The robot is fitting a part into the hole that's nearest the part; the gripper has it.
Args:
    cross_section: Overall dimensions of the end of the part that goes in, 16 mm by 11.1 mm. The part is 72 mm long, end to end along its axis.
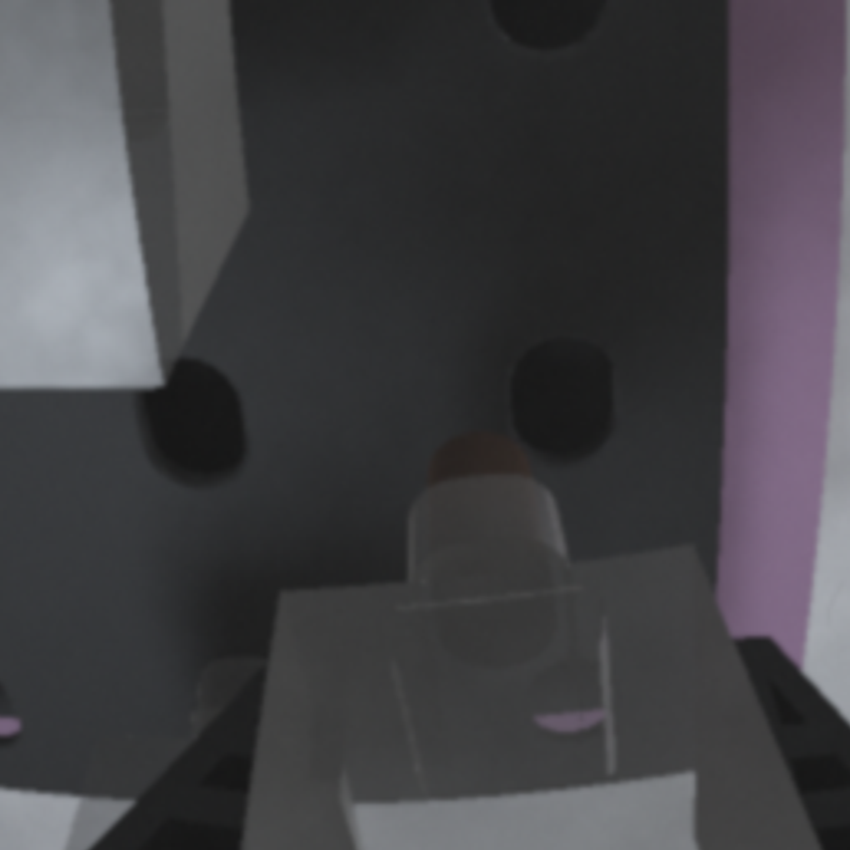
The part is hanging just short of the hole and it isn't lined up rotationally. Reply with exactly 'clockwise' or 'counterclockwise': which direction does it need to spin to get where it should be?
clockwise
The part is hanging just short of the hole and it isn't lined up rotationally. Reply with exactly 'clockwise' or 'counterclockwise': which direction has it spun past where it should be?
counterclockwise
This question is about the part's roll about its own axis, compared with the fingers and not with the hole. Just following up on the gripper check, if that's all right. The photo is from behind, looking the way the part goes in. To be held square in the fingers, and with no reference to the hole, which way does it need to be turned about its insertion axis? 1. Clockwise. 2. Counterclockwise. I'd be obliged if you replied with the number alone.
1
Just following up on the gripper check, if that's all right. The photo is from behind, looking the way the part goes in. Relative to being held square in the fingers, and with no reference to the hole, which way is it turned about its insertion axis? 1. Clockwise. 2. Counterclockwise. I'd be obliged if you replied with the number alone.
2
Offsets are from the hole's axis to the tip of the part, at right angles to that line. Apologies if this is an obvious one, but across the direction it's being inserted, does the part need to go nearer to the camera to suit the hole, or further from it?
nearer
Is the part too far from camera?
Yes
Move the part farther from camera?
No
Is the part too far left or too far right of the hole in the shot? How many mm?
Left, 11 mm
